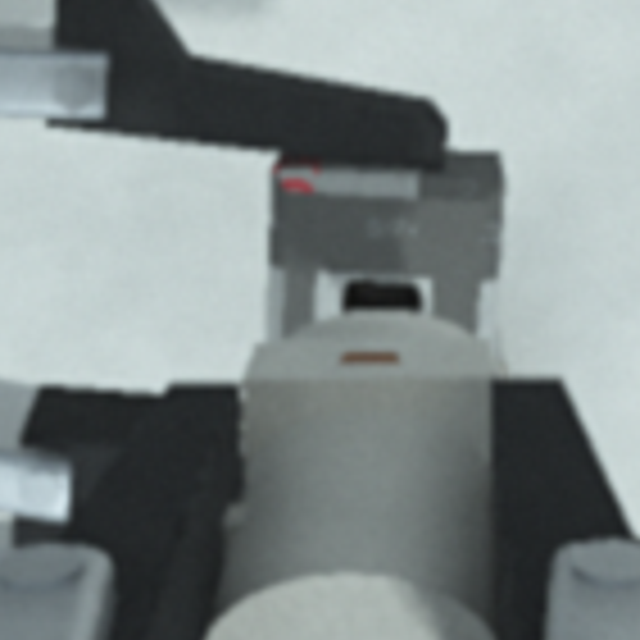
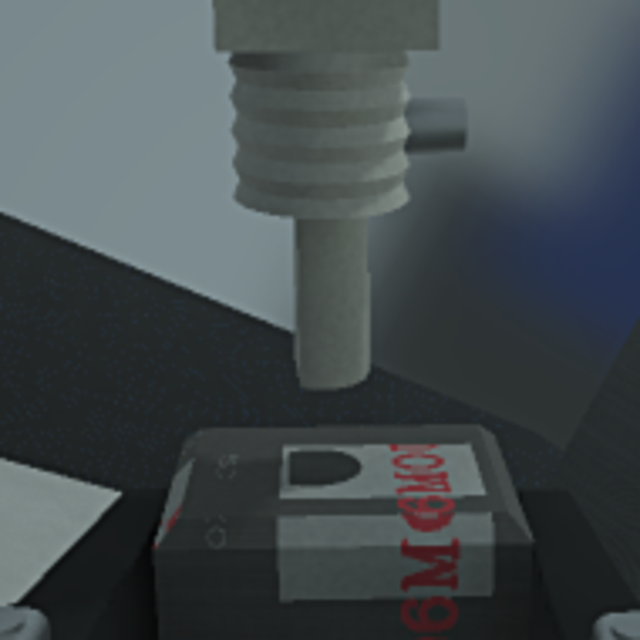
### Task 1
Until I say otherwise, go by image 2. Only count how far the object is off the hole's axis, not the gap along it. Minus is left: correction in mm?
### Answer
-1.0 mm
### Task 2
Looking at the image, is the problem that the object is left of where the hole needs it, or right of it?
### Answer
It's right of it.
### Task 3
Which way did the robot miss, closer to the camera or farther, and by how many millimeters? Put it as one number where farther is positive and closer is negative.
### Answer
+0.9 mm
